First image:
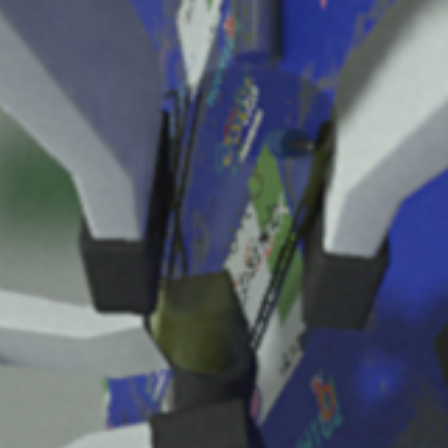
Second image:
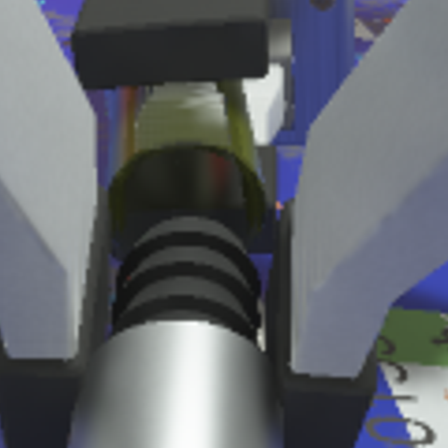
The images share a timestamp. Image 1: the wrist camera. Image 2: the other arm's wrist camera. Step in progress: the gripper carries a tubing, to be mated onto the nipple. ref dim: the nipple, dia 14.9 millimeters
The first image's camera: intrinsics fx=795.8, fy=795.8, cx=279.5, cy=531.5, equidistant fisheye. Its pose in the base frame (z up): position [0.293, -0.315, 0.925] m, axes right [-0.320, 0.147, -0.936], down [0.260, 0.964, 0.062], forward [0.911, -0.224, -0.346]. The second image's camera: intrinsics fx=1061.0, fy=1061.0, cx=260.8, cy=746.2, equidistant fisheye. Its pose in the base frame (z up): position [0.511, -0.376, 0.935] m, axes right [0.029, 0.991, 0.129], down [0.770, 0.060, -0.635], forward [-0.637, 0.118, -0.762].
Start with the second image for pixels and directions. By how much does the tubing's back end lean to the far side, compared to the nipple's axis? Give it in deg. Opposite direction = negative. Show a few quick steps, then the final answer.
Leading end at (185, 210)
30 mm back along its center line: (179, 110)
If it were straight, that would be at (197, 89)
The difference has a component of 21.2 px to the far side
At about 6.4 px/mm, that's 21.2 / 6.4 = 3.3 mm
Its back end leans asin(3.3 / 30) = 6° that way, so its leading end points to the near side
=> 6
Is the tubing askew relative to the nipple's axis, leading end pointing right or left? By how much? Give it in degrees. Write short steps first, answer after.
Leading end at (185, 210)
30 mm back along its center line: (179, 110)
If it were straight, that would be at (197, 89)
The difference has a component of 15.5 px left
At about 7.68 px/mm, that's 15.5 / 7.68 = 2.0 mm
Its back end leans asin(2.0 / 30) = 4° that way, so its leading end points right
=> right, 4 degrees
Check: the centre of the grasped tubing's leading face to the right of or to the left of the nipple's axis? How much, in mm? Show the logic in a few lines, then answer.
Leading end at (185, 210), nipple at (190, 261)
Gap along the axis ≈ 7.1 mm
Pushed straight on, it lands at (182, 247)
Its miss has a component of 9.0 px left
Scale that way ≈ 9.55 px/mm
Offset = 9.0 / 9.55 = 0.9 mm
=> left, 0.9 mm
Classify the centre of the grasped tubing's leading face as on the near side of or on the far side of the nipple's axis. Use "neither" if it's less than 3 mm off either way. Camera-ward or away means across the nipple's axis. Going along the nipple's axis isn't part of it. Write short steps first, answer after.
The second image: leading end at (185, 210), nipple at (190, 261)
The first image: leading end at (207, 326), nipple at (217, 351)
Let g be the gap along the axis, d the offset away from the second image's camera, and s the offset to the right in the second image
s ≈ -0.9 mm
In the second image it looks 5.7 mm out along the axis: 0.59 g - 0.8 d - 0.01 s = 5.7
In the first image it looks -1.9 mm across the axis (right is positive): 0.98 d + 0.18 s = -1.9
Solving: g = 7.2 mm, d = -1.8 mm
=> neither
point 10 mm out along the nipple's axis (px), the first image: (220, 322)
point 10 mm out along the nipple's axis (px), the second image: (194, 210)
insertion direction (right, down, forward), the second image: [0.00, 0.89, -0.46]
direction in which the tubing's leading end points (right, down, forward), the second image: [0.08, 0.83, -0.55]
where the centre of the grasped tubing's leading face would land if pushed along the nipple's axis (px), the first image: (206, 347)
